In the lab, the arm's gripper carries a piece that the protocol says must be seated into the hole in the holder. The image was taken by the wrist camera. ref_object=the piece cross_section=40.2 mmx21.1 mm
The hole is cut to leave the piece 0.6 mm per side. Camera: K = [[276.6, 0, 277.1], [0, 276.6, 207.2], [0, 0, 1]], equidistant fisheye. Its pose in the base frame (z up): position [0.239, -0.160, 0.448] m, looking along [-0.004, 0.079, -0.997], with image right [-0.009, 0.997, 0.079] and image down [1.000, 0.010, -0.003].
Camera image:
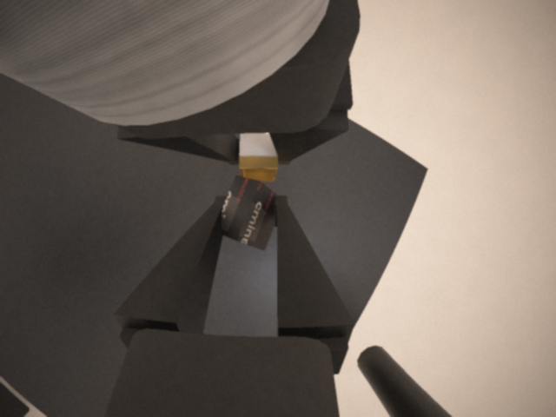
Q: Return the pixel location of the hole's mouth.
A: (258, 175)
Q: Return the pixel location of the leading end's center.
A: (261, 188)
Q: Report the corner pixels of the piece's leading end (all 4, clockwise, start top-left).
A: (236, 175), (260, 181), (284, 200), (262, 194)
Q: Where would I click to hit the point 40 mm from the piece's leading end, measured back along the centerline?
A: (241, 239)
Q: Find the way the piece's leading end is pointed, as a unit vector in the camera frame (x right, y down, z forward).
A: [0.36, -0.92, 0.14]
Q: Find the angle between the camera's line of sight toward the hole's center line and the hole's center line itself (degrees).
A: 77.7°
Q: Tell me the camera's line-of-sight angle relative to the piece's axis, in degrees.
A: 79.2°
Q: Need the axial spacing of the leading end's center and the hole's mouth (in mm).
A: 10.7 mm
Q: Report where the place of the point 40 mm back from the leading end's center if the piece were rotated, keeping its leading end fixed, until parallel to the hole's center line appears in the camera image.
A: (261, 243)
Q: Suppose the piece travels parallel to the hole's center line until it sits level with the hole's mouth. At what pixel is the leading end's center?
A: (261, 174)
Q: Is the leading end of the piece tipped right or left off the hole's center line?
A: right
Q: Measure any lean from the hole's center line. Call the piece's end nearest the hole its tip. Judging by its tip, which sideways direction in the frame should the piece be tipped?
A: Left
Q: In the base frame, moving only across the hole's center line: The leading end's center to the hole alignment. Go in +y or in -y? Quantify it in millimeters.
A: -y, 2.4 mm
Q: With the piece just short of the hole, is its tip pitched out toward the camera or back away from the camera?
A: Back away from the camera
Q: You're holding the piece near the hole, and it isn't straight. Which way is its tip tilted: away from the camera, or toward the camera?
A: away
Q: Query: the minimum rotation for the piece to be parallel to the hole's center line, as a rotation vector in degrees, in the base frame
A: [-2, 1, 21]
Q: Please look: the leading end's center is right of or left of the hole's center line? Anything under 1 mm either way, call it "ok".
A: right
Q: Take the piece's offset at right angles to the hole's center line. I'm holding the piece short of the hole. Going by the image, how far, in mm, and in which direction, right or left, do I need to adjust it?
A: 2.5 mm, left
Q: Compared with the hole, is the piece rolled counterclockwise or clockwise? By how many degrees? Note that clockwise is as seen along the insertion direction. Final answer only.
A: counterclockwise, 30.4°
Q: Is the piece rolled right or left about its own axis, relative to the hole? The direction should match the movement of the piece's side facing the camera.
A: left
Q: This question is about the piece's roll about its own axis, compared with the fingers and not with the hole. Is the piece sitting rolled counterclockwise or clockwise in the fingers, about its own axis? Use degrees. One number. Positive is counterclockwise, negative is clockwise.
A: +25.9
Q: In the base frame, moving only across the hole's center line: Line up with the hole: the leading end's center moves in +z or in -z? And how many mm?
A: Hard to tell from this view: probably between 14.0 mm -z and 1.0 mm +z. A closer look or another angle would help.
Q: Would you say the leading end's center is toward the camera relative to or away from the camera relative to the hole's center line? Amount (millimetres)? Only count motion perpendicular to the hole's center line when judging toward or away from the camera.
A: Unclear from this view: somewhere between 10.0 mm toward and 5.0 mm away. A closer look or another angle would help.
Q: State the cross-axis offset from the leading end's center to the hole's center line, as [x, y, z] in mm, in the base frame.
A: [0.5, -2.4, -5.4]
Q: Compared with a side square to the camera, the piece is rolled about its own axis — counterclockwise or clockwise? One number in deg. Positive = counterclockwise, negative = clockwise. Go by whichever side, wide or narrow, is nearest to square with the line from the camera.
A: +33.4
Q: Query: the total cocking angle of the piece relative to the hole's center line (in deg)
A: 21.0°
